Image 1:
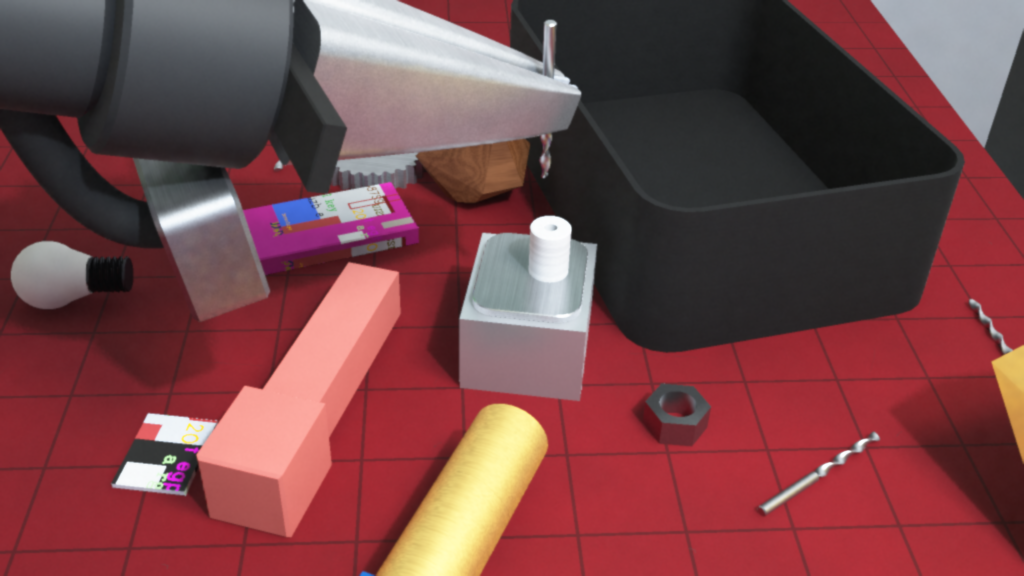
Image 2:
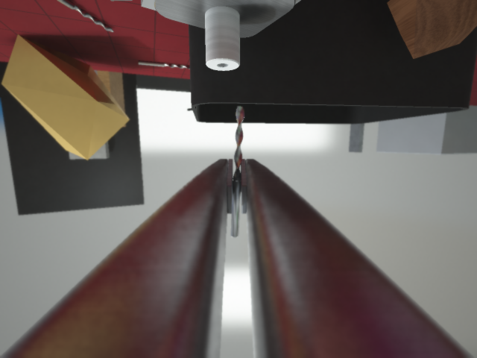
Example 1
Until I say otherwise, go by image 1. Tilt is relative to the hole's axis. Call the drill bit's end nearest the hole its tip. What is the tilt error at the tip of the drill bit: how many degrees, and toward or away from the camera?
4° away from the camera

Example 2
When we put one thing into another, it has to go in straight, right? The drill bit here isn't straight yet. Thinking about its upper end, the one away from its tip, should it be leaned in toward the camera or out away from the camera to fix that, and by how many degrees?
Out away from the camera, 4 degrees.

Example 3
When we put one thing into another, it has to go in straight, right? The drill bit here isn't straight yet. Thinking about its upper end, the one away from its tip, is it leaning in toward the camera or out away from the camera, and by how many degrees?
In toward the camera, 4 degrees.

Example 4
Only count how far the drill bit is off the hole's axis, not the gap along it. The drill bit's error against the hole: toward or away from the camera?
Away

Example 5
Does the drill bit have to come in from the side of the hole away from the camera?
Yes

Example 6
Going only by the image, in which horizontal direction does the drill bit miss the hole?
Leftward

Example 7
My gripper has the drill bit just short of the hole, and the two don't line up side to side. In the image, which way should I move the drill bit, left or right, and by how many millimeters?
Right, 3.1 mm

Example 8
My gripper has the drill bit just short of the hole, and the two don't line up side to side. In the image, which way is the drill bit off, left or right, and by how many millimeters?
Left, 3.1 mm
